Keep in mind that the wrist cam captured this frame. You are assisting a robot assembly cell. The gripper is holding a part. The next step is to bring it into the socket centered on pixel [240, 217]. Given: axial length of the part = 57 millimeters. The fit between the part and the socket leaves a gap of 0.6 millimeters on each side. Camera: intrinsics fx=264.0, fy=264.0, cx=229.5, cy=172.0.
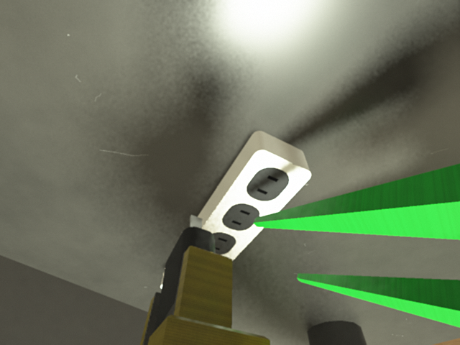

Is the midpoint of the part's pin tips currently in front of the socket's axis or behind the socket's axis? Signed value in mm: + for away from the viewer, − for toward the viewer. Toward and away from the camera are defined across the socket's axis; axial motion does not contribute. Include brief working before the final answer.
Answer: Tip at (191, 226), socket at (240, 217)
Gap along the axis ≈ 37.0 mm
Pushed straight in, it lands at (198, 181)
Its miss has a component of 33.7 px toward the viewer
Scale that way ≈ 1.03 px/mm
Offset = 33.7 / 1.03 = 32.7 mm
Final answer: -32.7
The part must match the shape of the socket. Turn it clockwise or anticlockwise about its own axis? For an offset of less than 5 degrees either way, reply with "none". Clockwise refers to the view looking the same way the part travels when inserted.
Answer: none
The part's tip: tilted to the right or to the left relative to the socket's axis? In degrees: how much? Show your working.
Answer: Tip at (191, 226)
10 mm back along its center line: (190, 238)
If it were straight, that would be at (188, 241)
The difference has a component of 1.8 px to the right
At about 1.97 px/mm, that's 1.8 / 1.97 = 0.9 mm
Its back end leans asin(0.9 / 10) = 5° that way, so its tip points to the left
Final answer: 5 degrees left
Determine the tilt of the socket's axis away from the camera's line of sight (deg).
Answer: 48
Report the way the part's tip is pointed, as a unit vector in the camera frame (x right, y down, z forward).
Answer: [-0.09, -0.47, 0.88]
